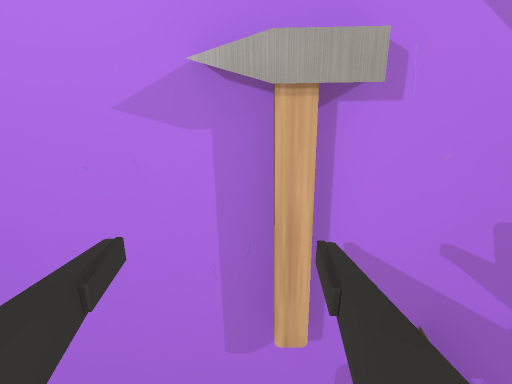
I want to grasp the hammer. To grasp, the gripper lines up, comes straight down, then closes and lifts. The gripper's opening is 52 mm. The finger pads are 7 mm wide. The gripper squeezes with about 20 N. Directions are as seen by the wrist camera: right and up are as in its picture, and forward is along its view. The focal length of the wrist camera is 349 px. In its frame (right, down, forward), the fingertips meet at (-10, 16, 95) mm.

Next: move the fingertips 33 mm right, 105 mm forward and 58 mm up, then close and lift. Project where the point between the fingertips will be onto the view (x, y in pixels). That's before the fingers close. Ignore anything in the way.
(295, 119)

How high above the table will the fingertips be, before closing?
6 mm

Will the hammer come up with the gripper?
Yes.

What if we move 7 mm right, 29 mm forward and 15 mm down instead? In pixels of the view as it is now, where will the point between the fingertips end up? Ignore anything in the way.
(247, 277)

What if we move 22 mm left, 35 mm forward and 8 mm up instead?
(172, 212)

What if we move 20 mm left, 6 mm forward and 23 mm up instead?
(154, 165)

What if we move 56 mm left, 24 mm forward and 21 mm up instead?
(64, 176)

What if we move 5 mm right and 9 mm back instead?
(236, 255)

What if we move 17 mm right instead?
(281, 248)

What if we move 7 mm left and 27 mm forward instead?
(208, 237)

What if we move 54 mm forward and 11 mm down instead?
(233, 255)
